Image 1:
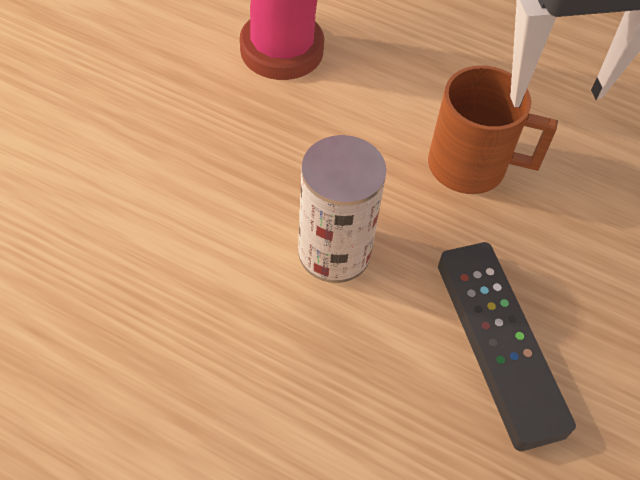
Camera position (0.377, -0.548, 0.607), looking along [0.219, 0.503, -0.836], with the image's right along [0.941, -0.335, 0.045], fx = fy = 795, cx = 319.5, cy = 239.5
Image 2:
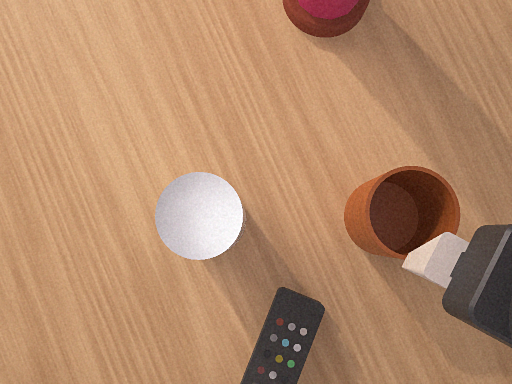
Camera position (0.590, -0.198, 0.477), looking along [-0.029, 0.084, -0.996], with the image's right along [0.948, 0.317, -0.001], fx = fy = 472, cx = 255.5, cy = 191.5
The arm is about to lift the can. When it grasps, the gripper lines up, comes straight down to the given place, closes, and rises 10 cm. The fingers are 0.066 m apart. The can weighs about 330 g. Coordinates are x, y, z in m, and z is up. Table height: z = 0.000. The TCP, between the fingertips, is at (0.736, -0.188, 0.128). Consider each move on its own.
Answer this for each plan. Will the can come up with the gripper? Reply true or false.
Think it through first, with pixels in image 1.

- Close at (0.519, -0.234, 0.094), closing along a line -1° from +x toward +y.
Open fingertips: (286, 241) and (366, 221)
Their height above the table: 0.094 m
Way in: a finger hits the can at (368, 196).
Answer: false

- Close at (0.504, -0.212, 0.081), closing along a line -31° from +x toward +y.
Open fingertips: (259, 216) and (339, 231)
Their height above the table: 0.081 m
Way in: a finger hits the can at (343, 202).
Answer: false
